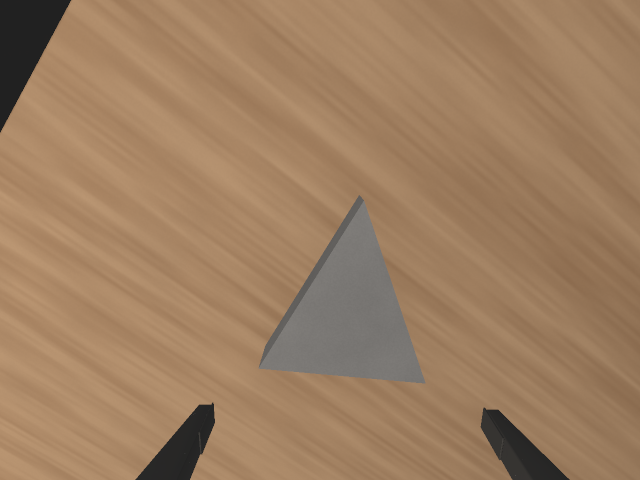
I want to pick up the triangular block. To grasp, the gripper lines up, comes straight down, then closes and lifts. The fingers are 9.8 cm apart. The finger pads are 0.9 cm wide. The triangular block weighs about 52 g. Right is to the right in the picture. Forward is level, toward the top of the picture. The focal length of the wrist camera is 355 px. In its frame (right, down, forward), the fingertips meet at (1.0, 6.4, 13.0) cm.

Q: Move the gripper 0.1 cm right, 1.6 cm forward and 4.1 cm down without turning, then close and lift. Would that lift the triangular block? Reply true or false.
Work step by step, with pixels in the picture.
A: Open fingertips: (240, 321) and (449, 324)
Their height above the table: 0.7 cm
Way in: clear.
The fingers overlap it by 1.3 cm from their tips.
Width at the pads: 6.0 cm
Once gripped, the pads press on it about 25° from head-on.
Weight: about 52 g
Center of mass: (347, 312), 0.7 cm horizontally from the middle of where it's gripped
The pads can hold that.
Answer: true
